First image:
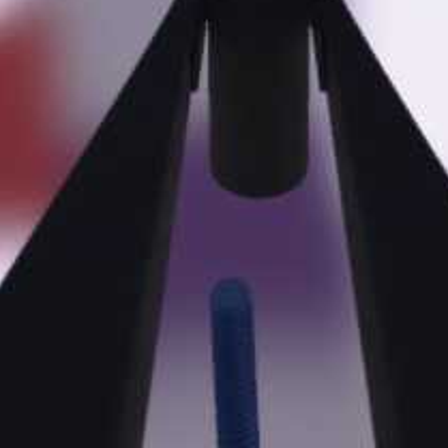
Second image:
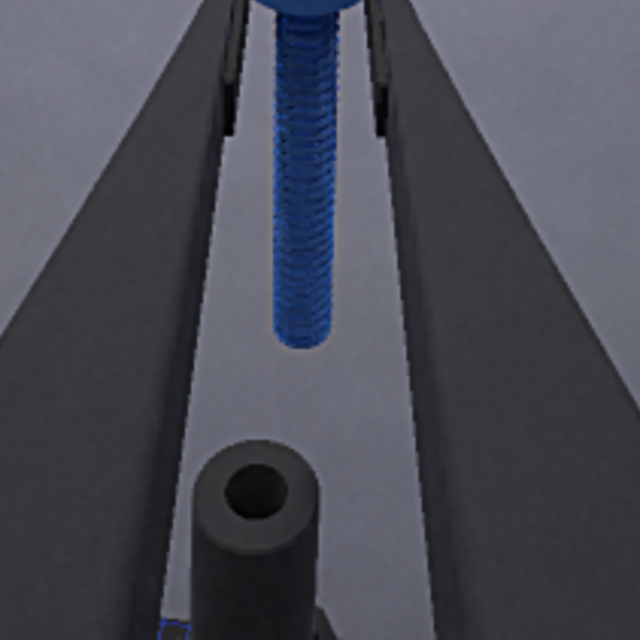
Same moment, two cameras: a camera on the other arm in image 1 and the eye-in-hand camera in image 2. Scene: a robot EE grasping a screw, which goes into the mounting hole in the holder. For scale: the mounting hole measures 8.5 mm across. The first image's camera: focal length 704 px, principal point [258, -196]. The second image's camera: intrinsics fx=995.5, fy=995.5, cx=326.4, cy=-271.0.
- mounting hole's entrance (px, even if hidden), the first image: [258, 164]
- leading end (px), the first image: [230, 292]
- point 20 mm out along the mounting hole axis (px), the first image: [258, 262]
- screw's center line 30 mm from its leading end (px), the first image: [238, 444]
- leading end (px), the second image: [301, 326]
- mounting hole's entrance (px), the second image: [256, 491]
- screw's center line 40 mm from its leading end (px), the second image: [306, 56]
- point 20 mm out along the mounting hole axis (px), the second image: [260, 358]
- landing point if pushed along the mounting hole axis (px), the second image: [295, 492]
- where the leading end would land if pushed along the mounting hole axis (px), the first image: [229, 170]
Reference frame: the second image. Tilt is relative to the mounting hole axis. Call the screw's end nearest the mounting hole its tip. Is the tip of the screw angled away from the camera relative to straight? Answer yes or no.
yes
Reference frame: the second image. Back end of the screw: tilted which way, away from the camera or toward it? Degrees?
Toward the camera, 6°
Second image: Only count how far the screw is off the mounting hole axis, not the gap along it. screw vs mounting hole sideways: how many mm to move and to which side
5.3 mm, left
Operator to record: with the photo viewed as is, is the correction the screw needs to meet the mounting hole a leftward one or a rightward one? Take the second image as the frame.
Leftward
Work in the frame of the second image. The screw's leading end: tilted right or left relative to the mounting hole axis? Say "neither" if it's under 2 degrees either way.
neither
